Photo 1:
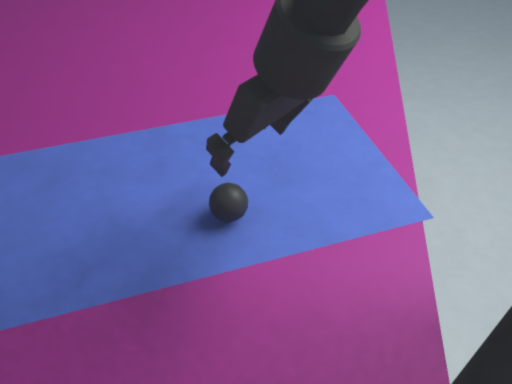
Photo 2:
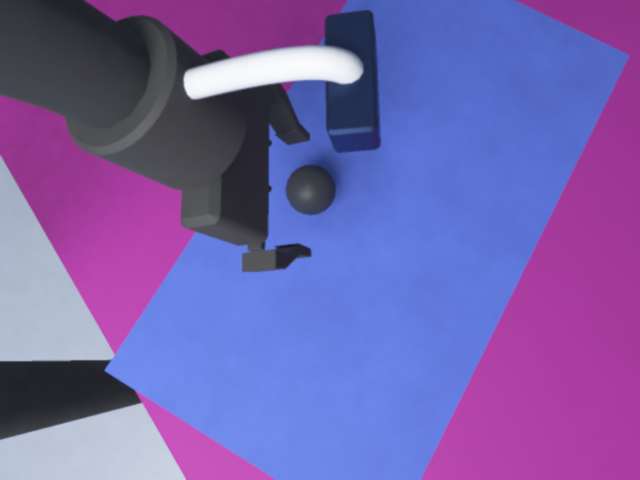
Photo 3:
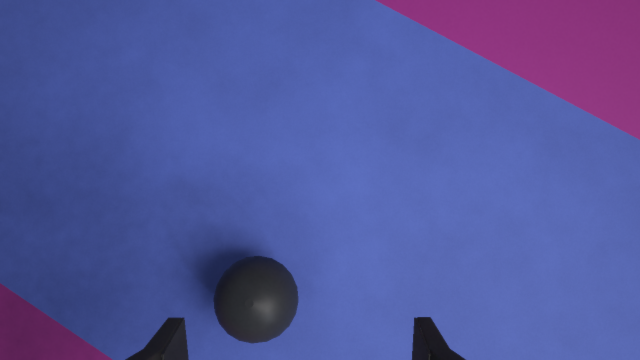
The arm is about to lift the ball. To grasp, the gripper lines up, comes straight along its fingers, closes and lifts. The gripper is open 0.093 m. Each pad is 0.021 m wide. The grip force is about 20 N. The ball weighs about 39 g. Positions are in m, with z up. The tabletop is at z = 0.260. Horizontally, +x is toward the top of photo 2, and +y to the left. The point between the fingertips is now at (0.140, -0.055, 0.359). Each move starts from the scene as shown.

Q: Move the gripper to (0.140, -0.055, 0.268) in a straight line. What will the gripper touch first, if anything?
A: The ball

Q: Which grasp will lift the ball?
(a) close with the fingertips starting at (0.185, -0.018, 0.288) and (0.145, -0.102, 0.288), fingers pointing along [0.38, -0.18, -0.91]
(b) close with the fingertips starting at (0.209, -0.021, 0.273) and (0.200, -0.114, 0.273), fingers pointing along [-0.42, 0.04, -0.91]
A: (a)

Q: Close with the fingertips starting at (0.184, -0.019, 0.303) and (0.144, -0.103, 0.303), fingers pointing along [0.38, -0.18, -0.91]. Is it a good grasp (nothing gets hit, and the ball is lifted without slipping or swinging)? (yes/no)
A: no

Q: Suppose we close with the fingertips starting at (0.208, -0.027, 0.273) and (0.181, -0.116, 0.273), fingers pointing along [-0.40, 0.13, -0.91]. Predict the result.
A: It slips out as the fingers close.

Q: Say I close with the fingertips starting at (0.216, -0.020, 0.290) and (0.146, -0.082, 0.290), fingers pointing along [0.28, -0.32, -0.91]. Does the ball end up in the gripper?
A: Yes.

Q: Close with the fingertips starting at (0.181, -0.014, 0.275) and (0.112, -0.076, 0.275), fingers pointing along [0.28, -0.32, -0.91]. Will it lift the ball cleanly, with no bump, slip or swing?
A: No.

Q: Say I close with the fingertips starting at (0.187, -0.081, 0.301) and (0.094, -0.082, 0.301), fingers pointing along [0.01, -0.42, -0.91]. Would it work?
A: No.

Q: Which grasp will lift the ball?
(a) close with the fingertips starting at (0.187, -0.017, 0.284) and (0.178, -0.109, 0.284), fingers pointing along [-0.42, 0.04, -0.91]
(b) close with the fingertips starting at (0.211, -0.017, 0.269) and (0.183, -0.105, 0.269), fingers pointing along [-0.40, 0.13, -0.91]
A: (a)
